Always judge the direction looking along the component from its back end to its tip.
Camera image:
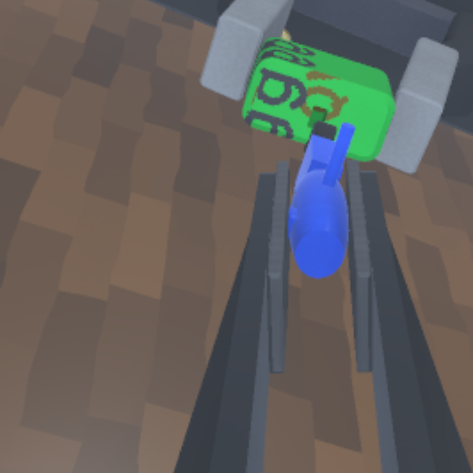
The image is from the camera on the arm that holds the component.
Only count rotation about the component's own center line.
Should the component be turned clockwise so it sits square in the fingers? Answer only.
no
